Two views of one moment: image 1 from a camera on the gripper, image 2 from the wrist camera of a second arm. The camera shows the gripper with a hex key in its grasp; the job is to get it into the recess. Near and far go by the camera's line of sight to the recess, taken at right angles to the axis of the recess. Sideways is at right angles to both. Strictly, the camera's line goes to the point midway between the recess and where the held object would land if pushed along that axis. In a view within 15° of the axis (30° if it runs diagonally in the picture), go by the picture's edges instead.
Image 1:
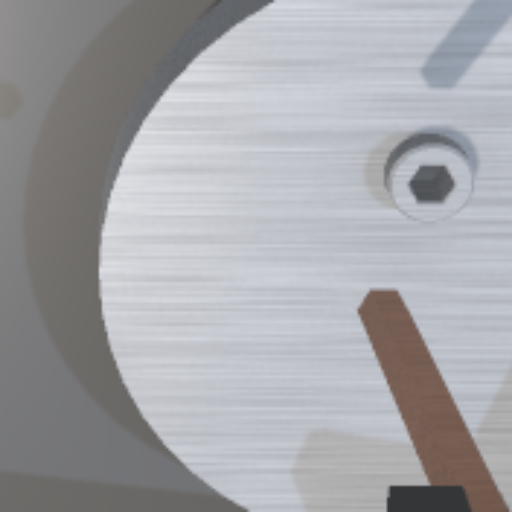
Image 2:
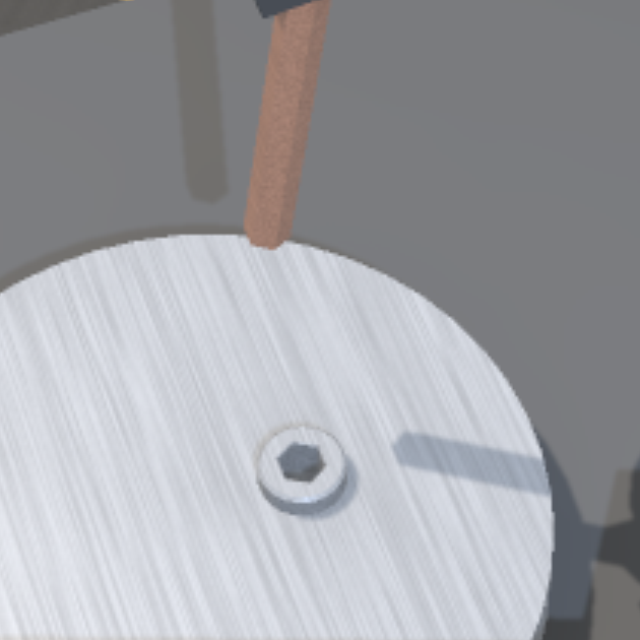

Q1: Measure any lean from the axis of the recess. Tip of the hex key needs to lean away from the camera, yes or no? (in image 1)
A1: No

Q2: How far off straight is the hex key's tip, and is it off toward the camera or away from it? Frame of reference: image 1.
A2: 8°, away from the camera

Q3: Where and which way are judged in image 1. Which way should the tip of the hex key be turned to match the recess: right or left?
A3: Right

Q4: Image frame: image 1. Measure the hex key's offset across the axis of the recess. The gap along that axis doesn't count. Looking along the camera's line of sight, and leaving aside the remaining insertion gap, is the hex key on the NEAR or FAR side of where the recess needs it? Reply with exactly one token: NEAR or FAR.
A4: NEAR

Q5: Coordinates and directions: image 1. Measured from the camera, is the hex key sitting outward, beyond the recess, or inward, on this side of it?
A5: Inward

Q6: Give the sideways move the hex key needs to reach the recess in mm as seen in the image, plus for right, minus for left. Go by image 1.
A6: +8.8 mm

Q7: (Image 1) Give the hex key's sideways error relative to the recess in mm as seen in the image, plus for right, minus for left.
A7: -8.8 mm
